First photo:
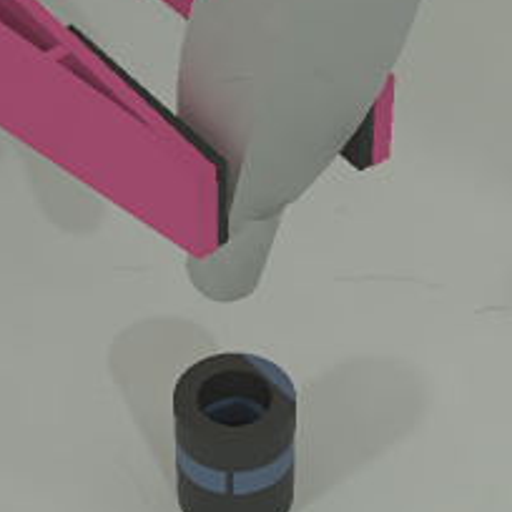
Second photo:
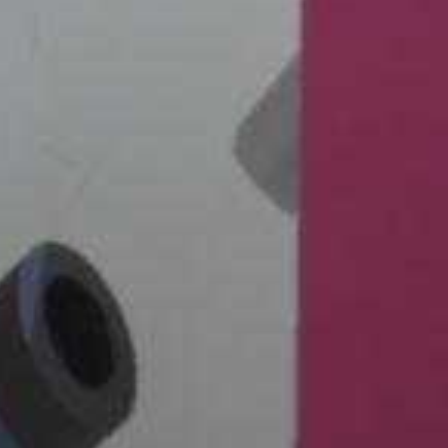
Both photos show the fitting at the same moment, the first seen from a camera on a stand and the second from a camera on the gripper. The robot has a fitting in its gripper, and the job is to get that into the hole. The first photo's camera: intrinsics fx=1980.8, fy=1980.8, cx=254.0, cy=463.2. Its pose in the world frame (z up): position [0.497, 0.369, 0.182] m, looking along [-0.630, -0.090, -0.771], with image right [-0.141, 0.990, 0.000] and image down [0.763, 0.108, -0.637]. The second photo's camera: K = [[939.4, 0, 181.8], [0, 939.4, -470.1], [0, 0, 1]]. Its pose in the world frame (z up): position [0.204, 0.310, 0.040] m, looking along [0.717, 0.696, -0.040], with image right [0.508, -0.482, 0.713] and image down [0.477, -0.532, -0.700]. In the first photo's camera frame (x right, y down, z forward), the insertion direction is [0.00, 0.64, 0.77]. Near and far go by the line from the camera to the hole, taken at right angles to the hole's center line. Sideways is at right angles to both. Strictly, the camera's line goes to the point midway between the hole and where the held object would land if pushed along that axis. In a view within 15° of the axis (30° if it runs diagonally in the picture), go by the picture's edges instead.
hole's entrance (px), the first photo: (234, 397)
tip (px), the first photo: (221, 275)
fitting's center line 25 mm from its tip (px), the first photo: (255, 167)
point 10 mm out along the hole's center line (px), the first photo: (233, 350)
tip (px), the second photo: (261, 182)
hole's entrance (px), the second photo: (79, 329)
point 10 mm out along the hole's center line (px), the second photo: (146, 266)
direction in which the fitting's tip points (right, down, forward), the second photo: [-0.68, 0.69, -0.24]
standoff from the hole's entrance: 25.4 mm
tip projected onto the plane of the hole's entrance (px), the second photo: (89, 343)
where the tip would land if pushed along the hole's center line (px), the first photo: (223, 401)

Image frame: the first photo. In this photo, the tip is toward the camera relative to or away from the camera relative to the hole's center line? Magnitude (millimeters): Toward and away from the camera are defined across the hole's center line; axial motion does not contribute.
0.7 mm toward

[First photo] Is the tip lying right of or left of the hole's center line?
left

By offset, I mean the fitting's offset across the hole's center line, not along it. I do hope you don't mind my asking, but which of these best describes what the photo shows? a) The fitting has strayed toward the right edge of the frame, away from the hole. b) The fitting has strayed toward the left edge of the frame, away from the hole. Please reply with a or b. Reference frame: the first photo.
b

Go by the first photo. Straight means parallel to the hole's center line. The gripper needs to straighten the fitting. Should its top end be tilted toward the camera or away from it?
away

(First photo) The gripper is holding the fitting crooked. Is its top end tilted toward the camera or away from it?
toward

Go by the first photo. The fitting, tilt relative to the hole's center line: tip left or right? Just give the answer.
left

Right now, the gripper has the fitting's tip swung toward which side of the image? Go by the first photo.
Left

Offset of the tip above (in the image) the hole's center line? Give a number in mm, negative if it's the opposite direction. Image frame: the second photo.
-1.6

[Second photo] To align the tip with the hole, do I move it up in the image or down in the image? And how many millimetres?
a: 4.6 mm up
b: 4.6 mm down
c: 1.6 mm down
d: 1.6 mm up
d
